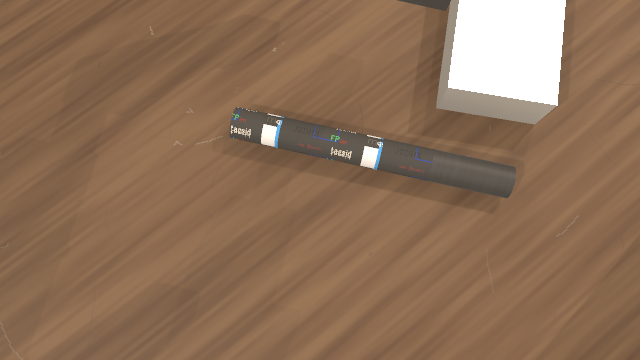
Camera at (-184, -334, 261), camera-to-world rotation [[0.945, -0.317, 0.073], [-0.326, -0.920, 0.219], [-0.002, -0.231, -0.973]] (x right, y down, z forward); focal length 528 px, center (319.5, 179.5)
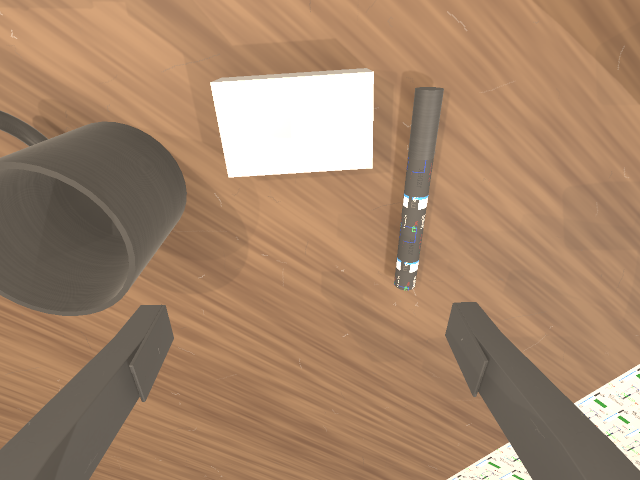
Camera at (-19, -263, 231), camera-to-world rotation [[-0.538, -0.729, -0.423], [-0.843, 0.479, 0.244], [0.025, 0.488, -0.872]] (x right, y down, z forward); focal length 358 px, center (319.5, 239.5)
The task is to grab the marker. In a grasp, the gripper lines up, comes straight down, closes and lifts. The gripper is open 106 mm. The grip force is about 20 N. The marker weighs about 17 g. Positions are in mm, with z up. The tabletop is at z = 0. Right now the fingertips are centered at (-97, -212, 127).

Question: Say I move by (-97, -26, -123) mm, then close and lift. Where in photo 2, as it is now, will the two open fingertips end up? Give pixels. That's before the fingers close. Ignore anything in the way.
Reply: (338, 277) and (474, 276)

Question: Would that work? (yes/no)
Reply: yes
